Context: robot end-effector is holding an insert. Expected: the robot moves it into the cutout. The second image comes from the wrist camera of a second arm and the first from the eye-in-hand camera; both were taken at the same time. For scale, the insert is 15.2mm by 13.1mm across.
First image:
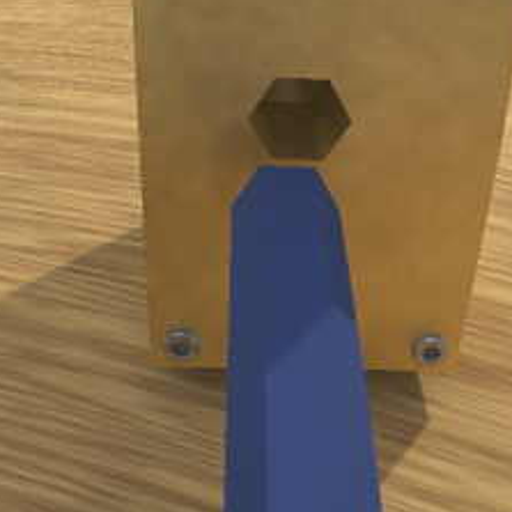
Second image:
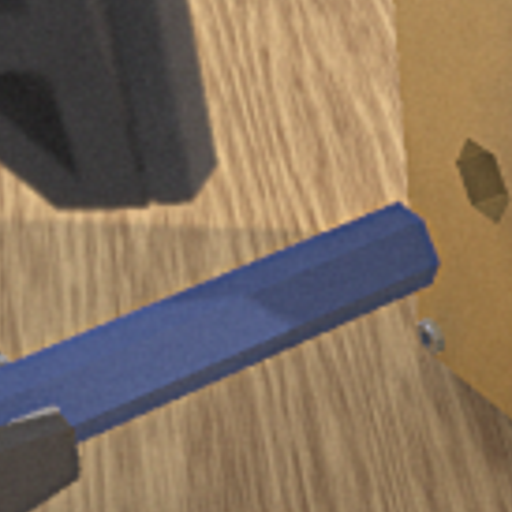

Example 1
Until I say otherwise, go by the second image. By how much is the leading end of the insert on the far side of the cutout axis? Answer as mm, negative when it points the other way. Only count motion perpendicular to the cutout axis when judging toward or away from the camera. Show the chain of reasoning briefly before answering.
The second image: tip at [415, 242], cutout at [482, 181]
The first image: tip at [285, 206], cutout at [300, 119]
Let g be the gap along the axis, d the offset away from the second image's camera, and s the offset downward in the second image
s ≈ 5.4 mm
In the second image it looks 14.2 mm out along the axis: 0.88 g + 0.48 d = 14.2
In the first image it looks -4.7 mm across the axis (right is positive): -0.93 d + 0.38 s = -4.7
Solving: g = 12.2 mm, d = 7.3 mm
So: 7.3
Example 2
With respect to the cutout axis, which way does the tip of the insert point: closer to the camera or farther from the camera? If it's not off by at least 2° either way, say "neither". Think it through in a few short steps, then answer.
Tip at [415, 242]
50 mm back along its center line: [135, 364]
If it were straight, that would be at [136, 355]
The difference has a component of 5.3 px farther from the camera
At about 2.07 px/mm, that's 5.3 / 2.07 = 2.6 mm
Its rear end leans asin(2.6 / 50) = 3° that way, so its tip points closer to the camera
So: Closer
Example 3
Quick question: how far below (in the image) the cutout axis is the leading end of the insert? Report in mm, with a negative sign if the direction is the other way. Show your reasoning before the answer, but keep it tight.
Tip at [415, 242], cutout at [482, 181]
Gap along the axis ≈ 12.3 mm
Pushed straight in, it lands at [475, 218]
Its miss has a component of 32.4 px down in the image
Scale that way ≈ 5.95 px/mm
Offset = 32.4 / 5.95 = 5.4 mm
So: 5.4
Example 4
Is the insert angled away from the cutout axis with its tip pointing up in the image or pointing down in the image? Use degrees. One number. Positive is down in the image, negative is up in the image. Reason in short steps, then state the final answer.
Tip at [415, 242]
50 mm back along its center line: [135, 364]
If it were straight, that would be at [136, 355]
The difference has a component of 8.5 px down in the image
At about 6.63 px/mm, that's 8.5 / 6.63 = 1.3 mm
Its rear end leans asin(1.3 / 50) = 1° that way, so its tip points up in the image
So: -1
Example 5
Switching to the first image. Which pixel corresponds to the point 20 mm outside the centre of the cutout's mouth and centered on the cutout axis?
[312, 175]
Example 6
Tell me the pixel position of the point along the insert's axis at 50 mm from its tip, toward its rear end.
[301, 464]
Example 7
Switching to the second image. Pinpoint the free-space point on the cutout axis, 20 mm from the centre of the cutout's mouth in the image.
[380, 220]
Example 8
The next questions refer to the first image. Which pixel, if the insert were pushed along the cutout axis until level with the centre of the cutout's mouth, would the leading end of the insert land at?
[280, 170]
